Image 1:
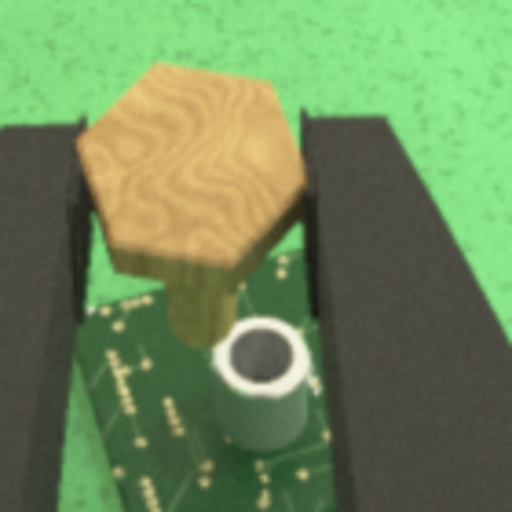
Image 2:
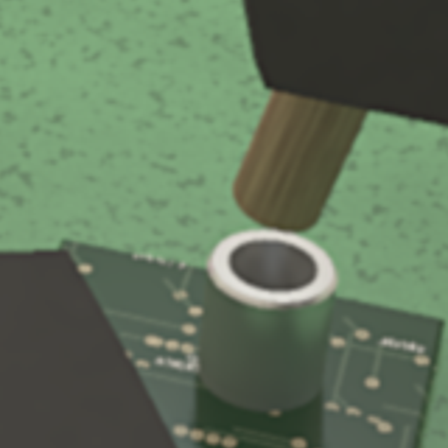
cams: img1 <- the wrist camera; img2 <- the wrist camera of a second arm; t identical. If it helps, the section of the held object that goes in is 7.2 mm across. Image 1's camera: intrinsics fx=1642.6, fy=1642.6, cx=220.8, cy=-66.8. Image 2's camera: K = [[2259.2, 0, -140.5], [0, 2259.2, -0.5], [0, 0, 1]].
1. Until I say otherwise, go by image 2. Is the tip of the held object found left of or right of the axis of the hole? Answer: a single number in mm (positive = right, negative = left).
-0.4

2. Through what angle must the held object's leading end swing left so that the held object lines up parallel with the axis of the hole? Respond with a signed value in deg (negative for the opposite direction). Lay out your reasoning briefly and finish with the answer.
Leading end at (276, 200)
10 mm back along its center line: (318, 106)
If it were straight, that would be at (289, 93)
The difference has a component of 30.1 px right
At about 13.38 px/mm, that's 30.1 / 13.38 = 2.2 mm
Its rear end leans asin(2.2 / 10) = 13° that way, so its leading end points left
So: -13

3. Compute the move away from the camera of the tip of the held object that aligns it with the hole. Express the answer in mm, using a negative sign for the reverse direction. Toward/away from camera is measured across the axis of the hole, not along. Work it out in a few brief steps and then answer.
Image 2: leading end at (276, 200), hole at (272, 265)
Image 1: leading end at (202, 316), hole at (261, 355)
Let g be the gap along the axis, d the offset away from image 2's camera, and s the offset to the right in image 2
s ≈ -0.4 mm
In image 2 it looks 5.0 mm out along the axis: 0.81 g + 0.59 d = 5.0
In image 1 it looks -6.2 mm across the axis (right is positive): 0.9 d + 0.43 s = -6.2
Solving: g = 11.1 mm, d = -6.7 mm
So: 6.7

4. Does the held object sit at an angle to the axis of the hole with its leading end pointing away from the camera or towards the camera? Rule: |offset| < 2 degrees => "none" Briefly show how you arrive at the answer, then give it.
If it were straight, the held object would be seen about 56° from end-on
It's seen about 51° from end-on
Its rear end leans 56 - 51 = 5° towards the camera, so its leading end points away from the camera
So: away
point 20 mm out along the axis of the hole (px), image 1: (259, 244)
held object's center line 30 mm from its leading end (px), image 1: (194, 195)
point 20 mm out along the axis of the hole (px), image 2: (298, 61)
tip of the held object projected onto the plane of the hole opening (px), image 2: (262, 312)
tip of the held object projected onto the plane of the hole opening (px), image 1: (205, 374)

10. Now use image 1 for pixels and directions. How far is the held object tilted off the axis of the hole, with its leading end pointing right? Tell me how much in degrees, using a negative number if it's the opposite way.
0

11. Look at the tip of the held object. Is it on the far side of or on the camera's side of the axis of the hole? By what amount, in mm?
camera's side, 2.3 mm

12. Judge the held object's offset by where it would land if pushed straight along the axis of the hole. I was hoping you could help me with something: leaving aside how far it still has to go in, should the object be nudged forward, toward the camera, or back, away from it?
back
